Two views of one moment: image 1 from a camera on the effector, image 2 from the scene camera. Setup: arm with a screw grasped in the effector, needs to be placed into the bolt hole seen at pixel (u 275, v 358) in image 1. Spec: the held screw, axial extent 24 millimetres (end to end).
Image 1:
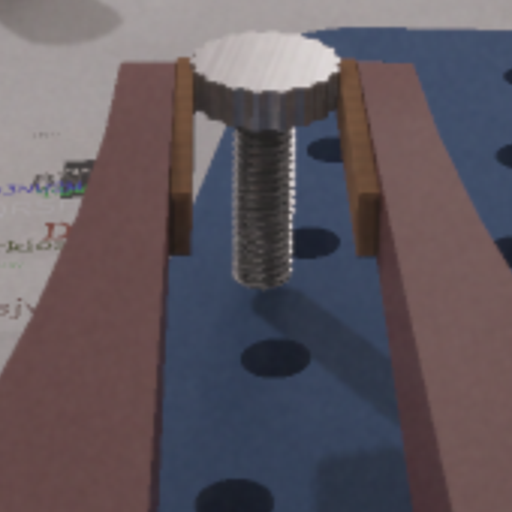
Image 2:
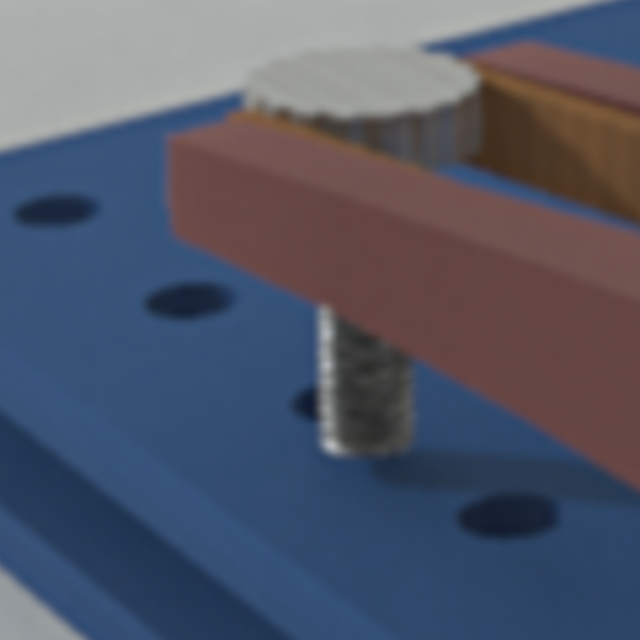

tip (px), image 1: (262, 276)
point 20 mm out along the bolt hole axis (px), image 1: (265, 167)
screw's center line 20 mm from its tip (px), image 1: (264, 94)
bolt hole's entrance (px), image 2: (510, 516)
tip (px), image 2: (368, 442)
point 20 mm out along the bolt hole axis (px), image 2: (495, 209)
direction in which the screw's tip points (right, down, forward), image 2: [0.03, 0.90, 0.44]
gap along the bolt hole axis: 1.5 mm
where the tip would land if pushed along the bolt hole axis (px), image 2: (369, 464)
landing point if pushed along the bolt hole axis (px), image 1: (262, 289)

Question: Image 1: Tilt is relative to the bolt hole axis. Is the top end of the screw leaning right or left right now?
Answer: Right

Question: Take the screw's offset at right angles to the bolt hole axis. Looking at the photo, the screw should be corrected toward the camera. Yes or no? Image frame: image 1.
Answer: Yes

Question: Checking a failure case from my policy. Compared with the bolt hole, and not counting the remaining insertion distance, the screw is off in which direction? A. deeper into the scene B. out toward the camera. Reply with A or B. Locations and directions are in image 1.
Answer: A

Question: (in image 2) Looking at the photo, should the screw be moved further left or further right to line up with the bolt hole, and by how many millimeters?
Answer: Further right, 8.6 mm

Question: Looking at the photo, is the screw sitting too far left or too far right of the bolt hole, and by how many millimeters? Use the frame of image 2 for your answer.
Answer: Too far left, 8.6 mm
